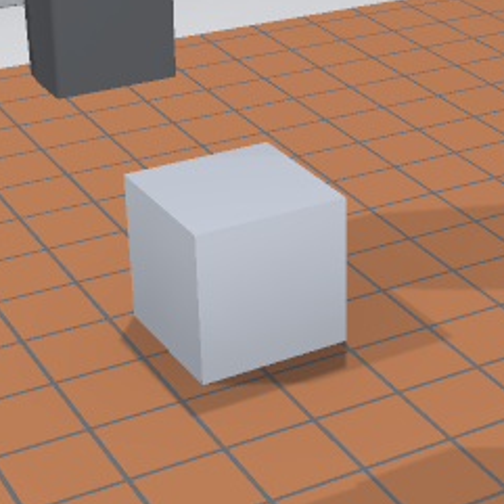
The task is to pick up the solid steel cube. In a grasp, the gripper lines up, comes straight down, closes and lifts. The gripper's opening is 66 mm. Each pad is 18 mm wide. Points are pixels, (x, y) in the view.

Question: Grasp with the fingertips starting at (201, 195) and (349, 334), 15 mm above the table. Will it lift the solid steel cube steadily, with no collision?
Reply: Yes
